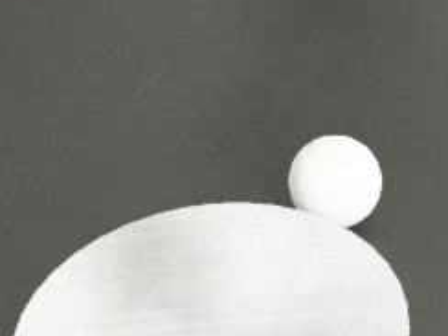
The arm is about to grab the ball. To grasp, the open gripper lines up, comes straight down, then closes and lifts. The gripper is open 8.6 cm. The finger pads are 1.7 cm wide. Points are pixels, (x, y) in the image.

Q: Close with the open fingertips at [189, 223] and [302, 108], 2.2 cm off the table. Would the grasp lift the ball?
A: No.
